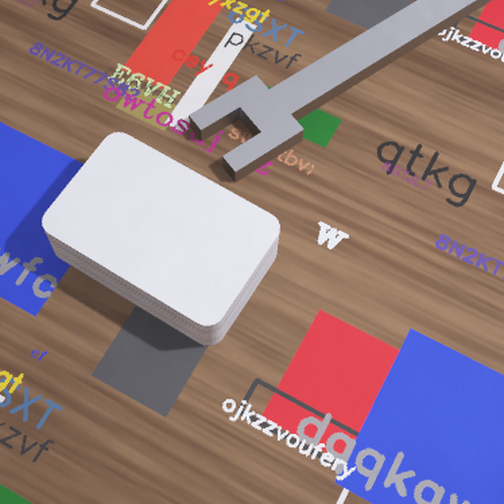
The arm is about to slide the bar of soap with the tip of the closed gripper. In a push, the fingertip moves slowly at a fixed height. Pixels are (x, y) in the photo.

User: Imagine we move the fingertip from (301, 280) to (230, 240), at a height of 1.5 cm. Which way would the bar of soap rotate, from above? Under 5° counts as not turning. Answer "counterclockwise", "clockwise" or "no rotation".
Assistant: counterclockwise

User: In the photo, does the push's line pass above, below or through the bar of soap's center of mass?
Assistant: Above it

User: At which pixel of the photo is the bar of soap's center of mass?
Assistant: (162, 237)

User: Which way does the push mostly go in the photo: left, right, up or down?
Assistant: left
